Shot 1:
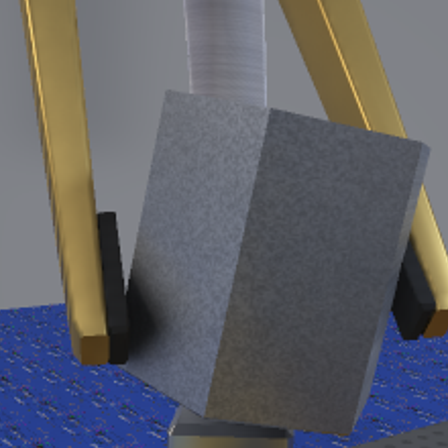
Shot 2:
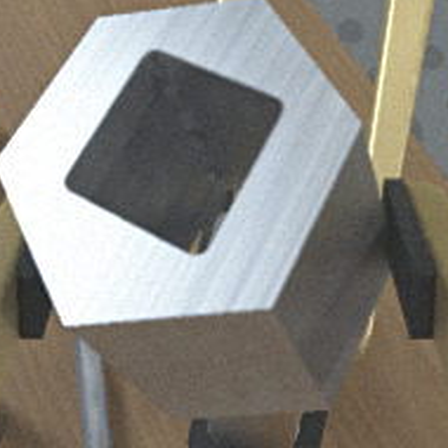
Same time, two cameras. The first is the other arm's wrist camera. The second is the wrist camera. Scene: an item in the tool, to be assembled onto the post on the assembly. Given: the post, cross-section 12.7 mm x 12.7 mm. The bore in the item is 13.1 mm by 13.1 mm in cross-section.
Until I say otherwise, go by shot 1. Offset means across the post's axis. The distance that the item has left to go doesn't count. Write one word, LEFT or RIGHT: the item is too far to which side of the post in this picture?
RIGHT
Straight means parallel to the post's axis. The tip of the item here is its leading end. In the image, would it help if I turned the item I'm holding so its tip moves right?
Yes
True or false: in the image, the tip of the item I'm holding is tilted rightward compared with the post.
False
